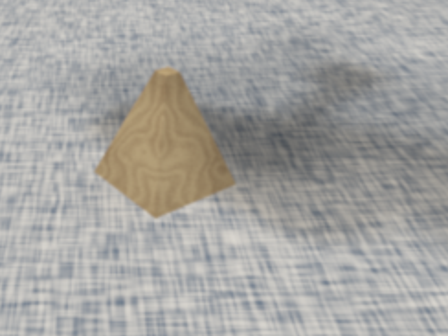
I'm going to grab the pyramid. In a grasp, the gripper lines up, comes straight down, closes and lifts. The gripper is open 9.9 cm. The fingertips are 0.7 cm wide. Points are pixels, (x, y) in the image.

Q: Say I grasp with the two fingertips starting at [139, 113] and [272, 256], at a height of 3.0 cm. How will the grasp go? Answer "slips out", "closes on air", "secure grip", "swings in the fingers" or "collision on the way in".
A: collision on the way in
